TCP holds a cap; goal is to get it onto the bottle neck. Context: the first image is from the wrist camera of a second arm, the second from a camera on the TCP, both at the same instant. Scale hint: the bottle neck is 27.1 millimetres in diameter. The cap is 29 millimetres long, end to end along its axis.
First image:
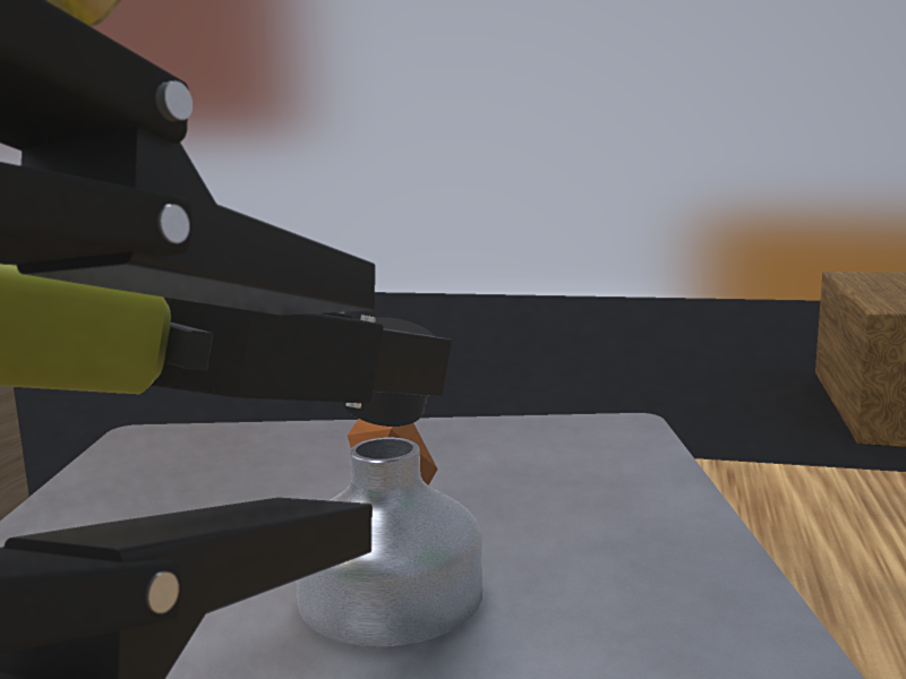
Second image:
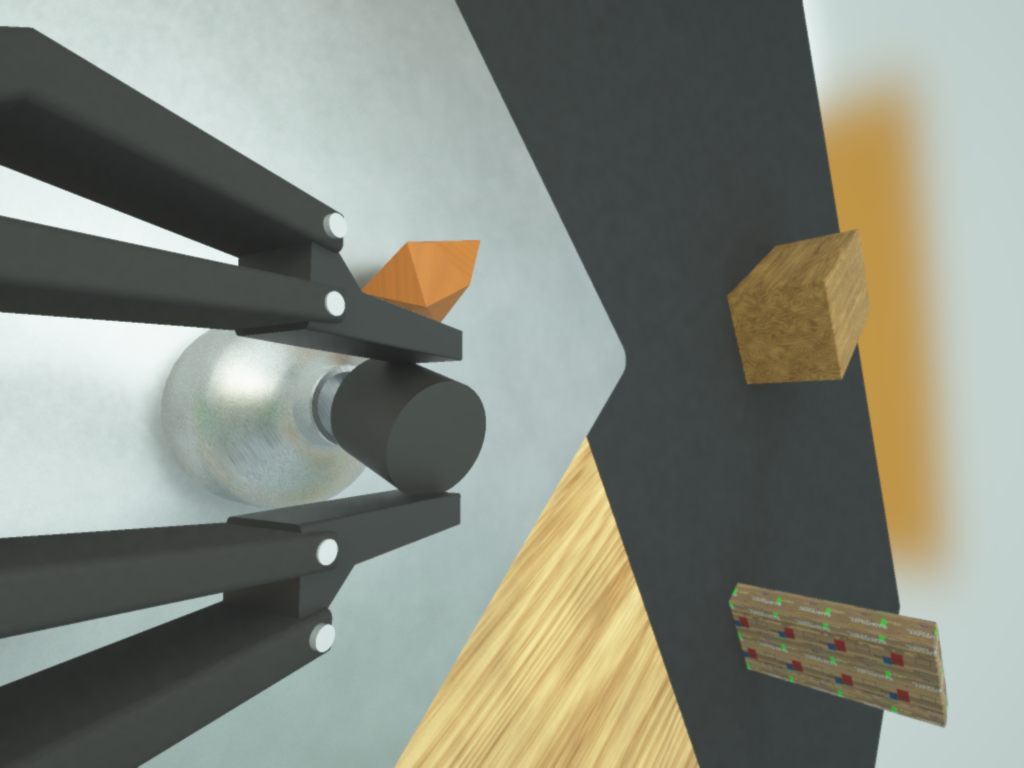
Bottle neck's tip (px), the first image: [384, 448]
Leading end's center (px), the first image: [382, 403]
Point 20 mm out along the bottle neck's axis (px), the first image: [382, 399]
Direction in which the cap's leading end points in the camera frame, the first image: [-0.20, 0.88, 0.42]
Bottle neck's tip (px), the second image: [350, 406]
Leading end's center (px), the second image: [380, 407]
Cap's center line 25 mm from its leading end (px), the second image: [431, 435]
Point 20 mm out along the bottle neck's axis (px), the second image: [386, 404]
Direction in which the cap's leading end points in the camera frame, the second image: [-0.69, -0.27, 0.67]
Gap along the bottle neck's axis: 18.5 mm
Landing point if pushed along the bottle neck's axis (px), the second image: [348, 408]
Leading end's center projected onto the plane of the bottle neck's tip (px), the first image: [384, 449]
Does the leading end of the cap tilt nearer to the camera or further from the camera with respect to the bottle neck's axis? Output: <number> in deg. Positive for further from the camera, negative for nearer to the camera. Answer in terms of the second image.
1
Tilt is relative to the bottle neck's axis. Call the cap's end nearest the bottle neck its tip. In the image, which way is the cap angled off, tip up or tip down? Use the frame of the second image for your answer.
Tip up
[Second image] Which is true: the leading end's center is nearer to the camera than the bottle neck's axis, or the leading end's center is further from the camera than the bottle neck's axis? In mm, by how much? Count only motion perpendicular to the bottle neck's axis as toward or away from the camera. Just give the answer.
Nearer, 0.8 mm
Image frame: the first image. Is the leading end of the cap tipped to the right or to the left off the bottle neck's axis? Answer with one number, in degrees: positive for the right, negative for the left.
-12
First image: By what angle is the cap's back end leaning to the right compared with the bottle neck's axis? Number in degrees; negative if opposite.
12
